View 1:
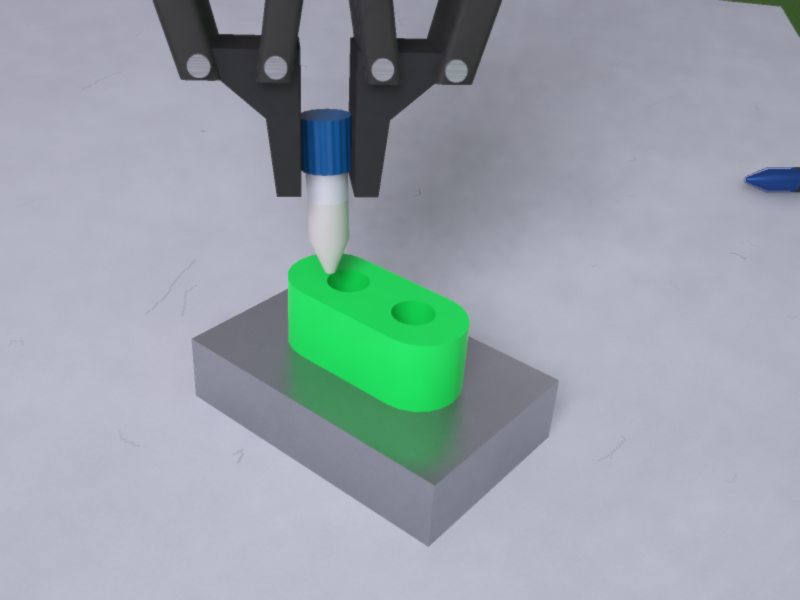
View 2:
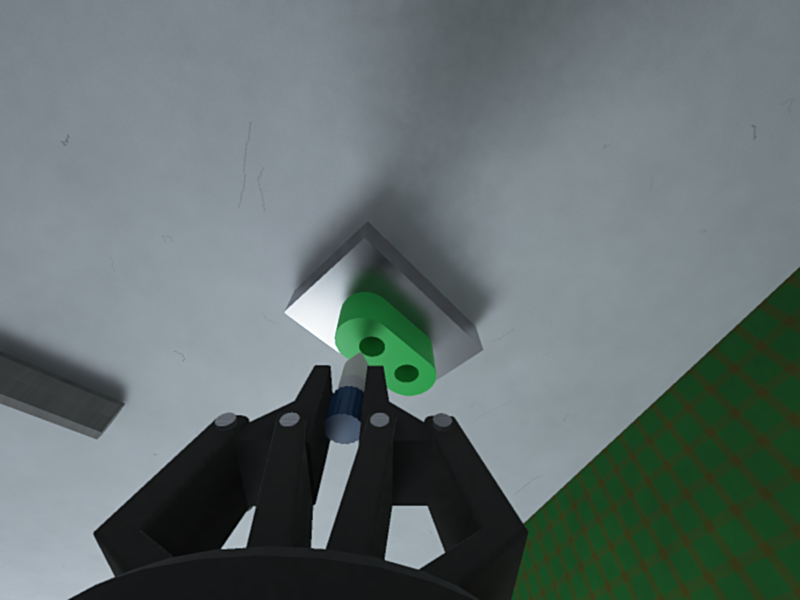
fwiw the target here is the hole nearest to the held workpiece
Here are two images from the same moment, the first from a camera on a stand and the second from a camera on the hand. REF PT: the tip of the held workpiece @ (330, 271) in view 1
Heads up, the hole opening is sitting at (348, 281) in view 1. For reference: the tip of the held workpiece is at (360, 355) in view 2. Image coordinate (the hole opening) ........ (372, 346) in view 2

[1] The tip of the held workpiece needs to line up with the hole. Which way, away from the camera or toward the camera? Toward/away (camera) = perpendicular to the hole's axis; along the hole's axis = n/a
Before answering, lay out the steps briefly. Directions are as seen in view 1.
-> View 1: tip at (330, 271), hole at (348, 281)
View 2: tip at (360, 355), hole at (372, 346)
Let g be the gap along the axis, d the offset away from view 1's camera, and s the offset to the right in view 1
s ≈ -4.4 mm
In view 1 it looks 2.1 mm out along the axis: 0.86 g + 0.52 d + 0.01 s = 2.1
In view 2 it looks 3.5 mm out along the axis: 0.65 g - 0.76 d - 0.01 s = 3.5
Solving: g = 3.5 mm, d = -1.6 mm
Answer: away

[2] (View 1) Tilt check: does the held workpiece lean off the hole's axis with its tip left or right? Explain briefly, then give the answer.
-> Tip at (330, 271)
30 mm back along its center line: (325, 147)
If it were straight, that would be at (332, 153)
The difference has a component of 6.9 px left
At about 4.54 px/mm, that's 6.9 / 4.54 = 1.5 mm
Its rear end leans asin(1.5 / 30) = 3° that way, so its tip points right
Answer: right

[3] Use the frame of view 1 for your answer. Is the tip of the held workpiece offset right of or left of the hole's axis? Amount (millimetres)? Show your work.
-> Tip at (330, 271), hole at (348, 281)
Gap along the axis ≈ 3.4 mm
Pushed straight in, it lands at (330, 283)
Its miss has a component of 18.3 px left
Scale that way ≈ 4.19 px/mm
Offset = 18.3 / 4.19 = 4.4 mm
Answer: left, 4.4 mm

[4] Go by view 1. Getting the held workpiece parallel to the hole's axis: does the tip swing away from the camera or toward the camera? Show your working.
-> If it were straight, the held workpiece would be seen about 60° from end-on
It's seen about 67° from end-on
Its rear end leans 67 - 60 = 7° away from the camera, so its tip points toward the camera
Answer: away
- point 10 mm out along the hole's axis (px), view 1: (349, 244)
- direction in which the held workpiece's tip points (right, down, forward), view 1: [0.00, 0.91, 0.42]
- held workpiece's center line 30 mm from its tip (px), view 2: (347, 410)
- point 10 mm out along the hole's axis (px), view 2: (370, 364)
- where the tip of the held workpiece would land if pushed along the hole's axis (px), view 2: (360, 349)

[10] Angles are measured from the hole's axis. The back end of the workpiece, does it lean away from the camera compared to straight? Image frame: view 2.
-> No
